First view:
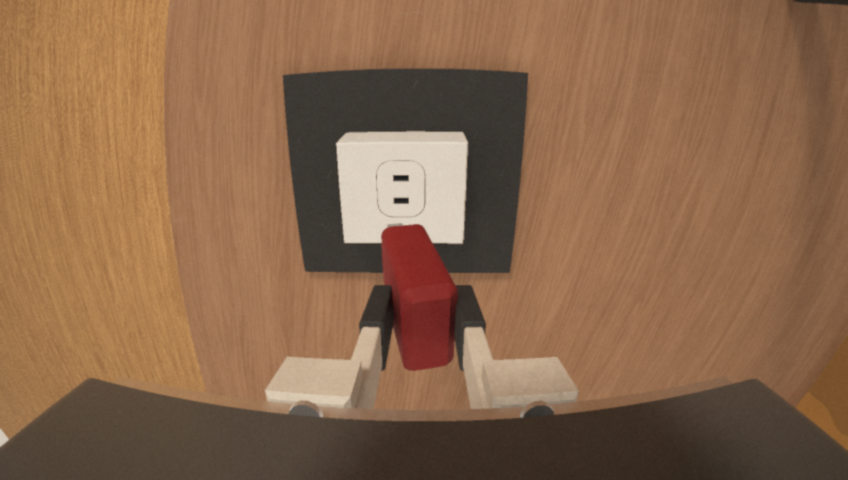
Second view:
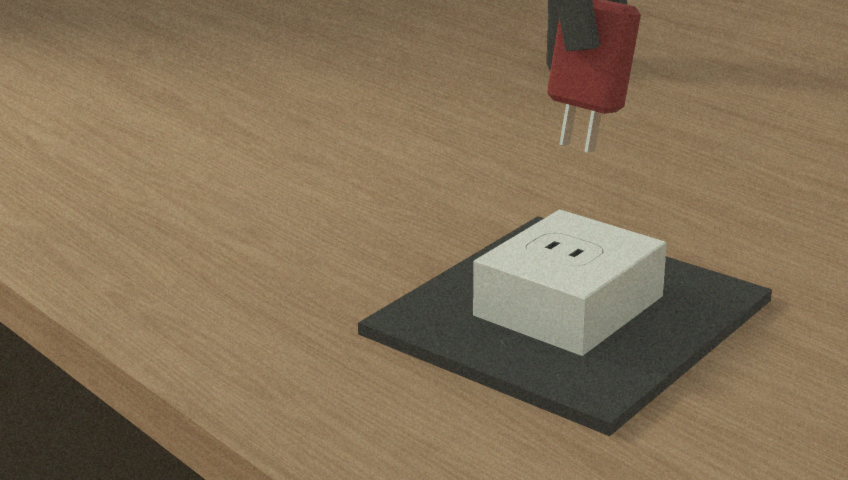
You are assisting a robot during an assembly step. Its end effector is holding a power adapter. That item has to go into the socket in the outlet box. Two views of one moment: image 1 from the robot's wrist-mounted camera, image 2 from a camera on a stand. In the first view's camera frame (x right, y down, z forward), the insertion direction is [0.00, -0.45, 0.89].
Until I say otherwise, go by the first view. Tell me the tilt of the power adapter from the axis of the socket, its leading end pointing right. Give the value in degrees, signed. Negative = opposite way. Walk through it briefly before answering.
Leading end at (395, 238)
50 mm back along its center line: (421, 309)
If it were straight, that would be at (384, 310)
The difference has a component of 35.8 px right
At about 3.2 px/mm, that's 35.8 / 3.2 = 11.2 mm
Its rear end leans asin(11.2 / 50) = 13° that way, so its leading end points left
Answer: -13
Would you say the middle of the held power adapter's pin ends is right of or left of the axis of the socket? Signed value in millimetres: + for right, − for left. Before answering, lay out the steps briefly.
Leading end at (395, 238), socket at (401, 189)
Gap along the axis ≈ 49.5 mm
Pushed straight in, it lands at (401, 197)
Its miss has a component of 1.4 px right
Scale that way ≈ 1.87 px/mm
Offset = 1.4 / 1.87 = 0.7 mm
Answer: 0.7
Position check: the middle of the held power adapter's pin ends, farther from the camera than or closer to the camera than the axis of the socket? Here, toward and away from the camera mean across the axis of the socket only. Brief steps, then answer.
The first view: leading end at (395, 238), socket at (401, 189)
The second view: leading end at (576, 148), socket at (564, 249)
Let g be the gap along the axis, d the offset away from the first view's camera, and s the offset to the right in the first view
s ≈ 0.8 mm
In the first view it looks 20.7 mm out along the axis: 0.34 g + 0.94 d - 0.01 s = 20.7
In the second view it looks 43.3 mm out along the axis: 0.9 g - 0.3 d + 0.33 s = 43.3
Solving: g = 49.2 mm, d = 4.2 mm
Answer: Farther
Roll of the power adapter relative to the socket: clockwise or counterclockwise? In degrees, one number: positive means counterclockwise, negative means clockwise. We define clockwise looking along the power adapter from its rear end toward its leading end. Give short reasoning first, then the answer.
Across its leading end, its midline runs from (387, 239) to (402, 237)
Matched to the socket, that would run from (387, 239) to (402, 237)
So it's rolled about 0°
Answer: 0
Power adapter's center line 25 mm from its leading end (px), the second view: (586, 91)
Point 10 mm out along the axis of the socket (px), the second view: (565, 228)
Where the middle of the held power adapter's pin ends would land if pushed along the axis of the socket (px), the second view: (572, 251)
